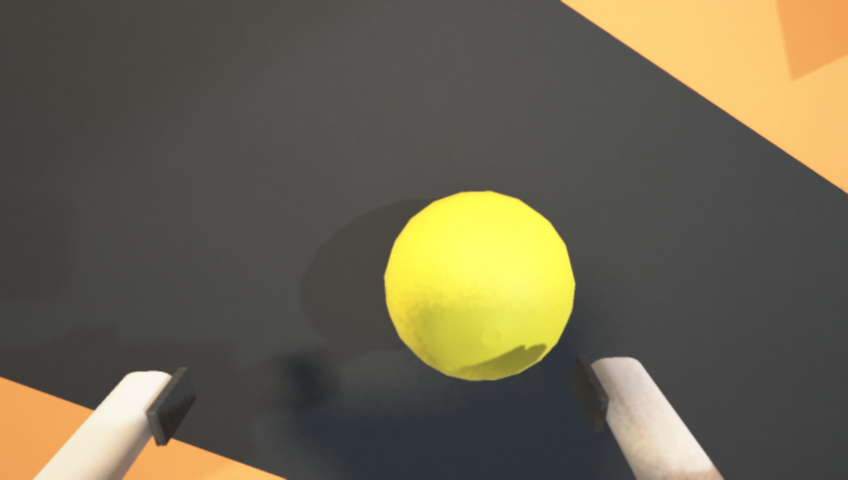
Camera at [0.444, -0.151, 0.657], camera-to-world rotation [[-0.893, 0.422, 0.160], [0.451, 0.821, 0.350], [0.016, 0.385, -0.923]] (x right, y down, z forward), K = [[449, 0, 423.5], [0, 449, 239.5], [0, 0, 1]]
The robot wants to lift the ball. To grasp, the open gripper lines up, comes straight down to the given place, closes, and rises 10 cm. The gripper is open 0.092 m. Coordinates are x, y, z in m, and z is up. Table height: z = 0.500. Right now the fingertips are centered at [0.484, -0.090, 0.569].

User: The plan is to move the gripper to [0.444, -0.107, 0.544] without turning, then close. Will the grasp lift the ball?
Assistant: No.

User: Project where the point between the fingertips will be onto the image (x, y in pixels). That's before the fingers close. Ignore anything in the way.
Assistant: [490, 211]

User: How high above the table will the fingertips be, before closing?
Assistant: 0.044 m

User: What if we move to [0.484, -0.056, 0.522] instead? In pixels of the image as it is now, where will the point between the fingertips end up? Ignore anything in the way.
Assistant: [437, 356]

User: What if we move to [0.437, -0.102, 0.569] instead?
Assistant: [550, 255]

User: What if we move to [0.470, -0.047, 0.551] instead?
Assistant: [494, 419]
